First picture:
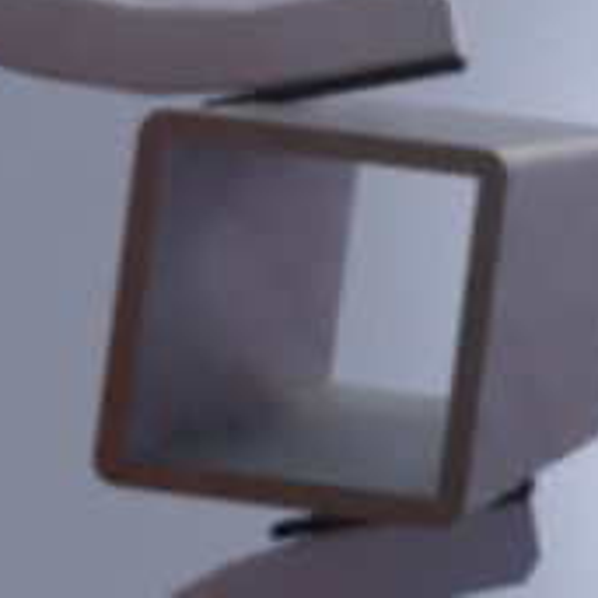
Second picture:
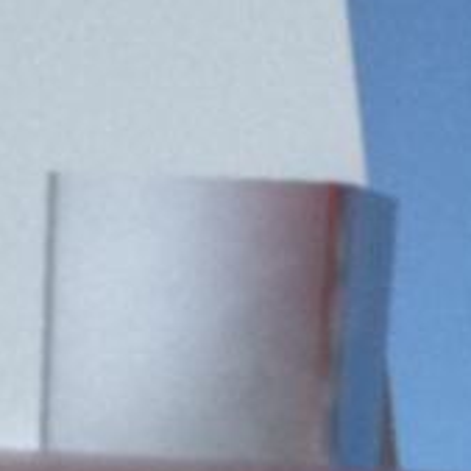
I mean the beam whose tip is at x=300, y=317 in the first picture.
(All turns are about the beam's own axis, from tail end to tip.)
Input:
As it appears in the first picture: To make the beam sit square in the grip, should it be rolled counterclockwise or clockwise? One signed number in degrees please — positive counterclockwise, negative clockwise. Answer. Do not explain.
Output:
17
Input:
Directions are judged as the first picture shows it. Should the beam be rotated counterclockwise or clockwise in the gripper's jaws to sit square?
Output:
Counterclockwise
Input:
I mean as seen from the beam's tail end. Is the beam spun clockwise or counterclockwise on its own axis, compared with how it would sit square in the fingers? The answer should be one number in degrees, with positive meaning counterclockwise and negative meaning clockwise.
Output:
17
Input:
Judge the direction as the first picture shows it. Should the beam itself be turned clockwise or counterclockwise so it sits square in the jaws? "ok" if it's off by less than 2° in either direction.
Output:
Counterclockwise
